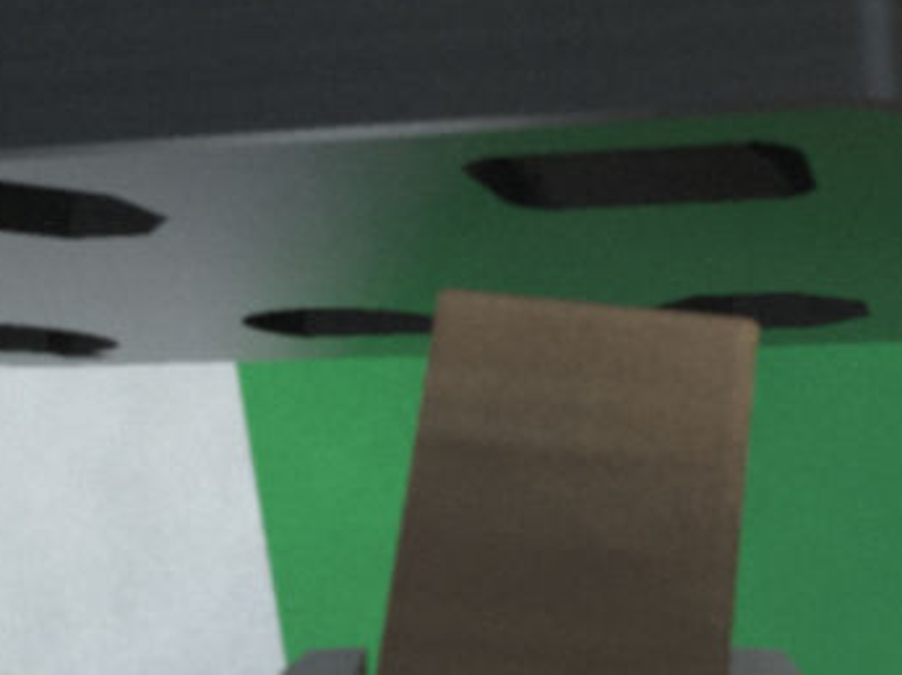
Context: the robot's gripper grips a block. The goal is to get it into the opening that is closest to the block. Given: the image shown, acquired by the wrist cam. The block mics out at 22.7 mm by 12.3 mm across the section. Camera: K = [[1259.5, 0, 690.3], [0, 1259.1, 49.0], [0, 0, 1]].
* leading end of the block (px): (602,314)
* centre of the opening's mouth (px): (644,179)
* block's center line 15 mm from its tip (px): (576,530)
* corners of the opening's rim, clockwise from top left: (445,159), (799,138), (822,197), (517,212)
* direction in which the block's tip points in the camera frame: [0.10, -0.94, 0.34]
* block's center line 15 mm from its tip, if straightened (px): (597,531)
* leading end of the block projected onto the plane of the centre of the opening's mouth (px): (606,145)
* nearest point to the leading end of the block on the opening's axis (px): (642,335)

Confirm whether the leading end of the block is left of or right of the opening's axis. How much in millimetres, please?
3.1 mm left

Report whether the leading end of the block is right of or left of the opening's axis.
left

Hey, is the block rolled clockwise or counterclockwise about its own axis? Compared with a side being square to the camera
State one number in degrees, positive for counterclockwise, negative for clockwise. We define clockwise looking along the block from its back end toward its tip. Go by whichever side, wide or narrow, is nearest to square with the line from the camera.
5

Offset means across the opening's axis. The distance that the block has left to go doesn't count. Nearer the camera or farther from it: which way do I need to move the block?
Farther from it.

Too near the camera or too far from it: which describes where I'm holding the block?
Too near the camera.

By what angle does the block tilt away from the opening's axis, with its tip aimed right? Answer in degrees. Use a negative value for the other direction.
6

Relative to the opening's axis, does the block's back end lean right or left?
left

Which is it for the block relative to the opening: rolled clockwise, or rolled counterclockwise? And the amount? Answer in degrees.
11° clockwise

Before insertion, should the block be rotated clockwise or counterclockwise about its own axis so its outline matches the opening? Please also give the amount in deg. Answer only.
11° counterclockwise

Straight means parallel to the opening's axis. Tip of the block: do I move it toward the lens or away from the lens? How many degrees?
Away from the lens, 2°

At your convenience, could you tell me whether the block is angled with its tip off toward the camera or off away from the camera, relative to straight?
Toward
